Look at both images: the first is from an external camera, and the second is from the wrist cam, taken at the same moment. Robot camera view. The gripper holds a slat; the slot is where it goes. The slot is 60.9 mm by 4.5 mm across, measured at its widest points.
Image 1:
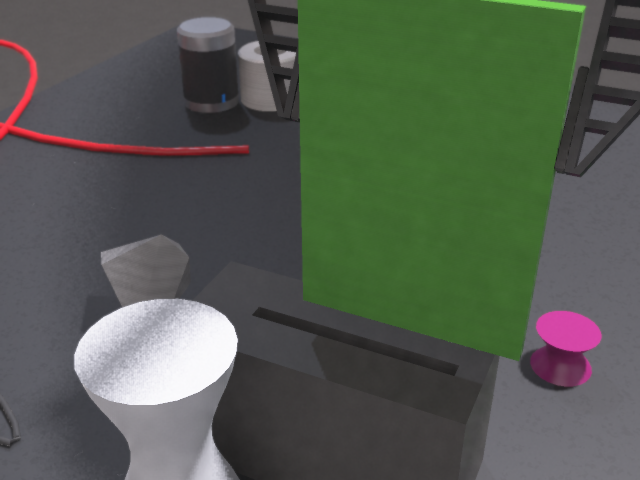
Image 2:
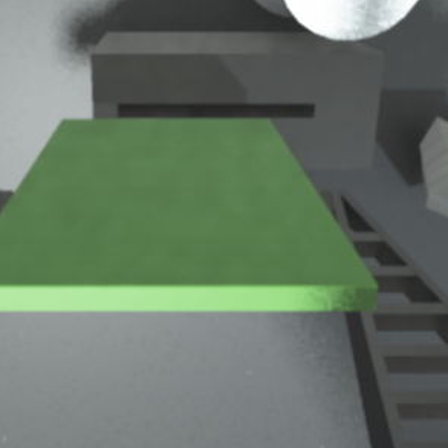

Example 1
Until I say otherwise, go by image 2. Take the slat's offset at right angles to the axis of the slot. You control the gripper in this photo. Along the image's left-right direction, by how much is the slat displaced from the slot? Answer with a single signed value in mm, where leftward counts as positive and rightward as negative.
+15.6 mm

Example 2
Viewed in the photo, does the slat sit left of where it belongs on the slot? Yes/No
Yes

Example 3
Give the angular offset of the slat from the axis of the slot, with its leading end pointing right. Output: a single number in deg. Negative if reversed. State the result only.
0

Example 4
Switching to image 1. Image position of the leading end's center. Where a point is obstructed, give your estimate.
[408, 325]

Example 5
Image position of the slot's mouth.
[351, 339]

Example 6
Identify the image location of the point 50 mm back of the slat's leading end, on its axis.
[420, 158]

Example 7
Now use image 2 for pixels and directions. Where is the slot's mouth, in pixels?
[215, 110]

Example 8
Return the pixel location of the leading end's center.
[165, 125]

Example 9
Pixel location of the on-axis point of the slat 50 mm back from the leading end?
[165, 192]

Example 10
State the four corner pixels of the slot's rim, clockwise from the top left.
[116, 103], [315, 103], [314, 117], [117, 117]

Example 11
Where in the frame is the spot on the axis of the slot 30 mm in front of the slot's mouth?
[225, 140]

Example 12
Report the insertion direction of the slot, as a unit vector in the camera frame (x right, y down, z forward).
[0.00, -0.29, 0.96]

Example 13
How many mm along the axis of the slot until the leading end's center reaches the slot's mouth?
8.8 mm

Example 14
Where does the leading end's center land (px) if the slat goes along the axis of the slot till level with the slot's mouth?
[165, 117]

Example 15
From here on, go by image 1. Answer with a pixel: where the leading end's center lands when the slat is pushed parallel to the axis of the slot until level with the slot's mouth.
[406, 350]

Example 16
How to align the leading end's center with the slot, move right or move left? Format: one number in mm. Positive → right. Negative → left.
-15.3

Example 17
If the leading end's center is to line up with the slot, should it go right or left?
Left
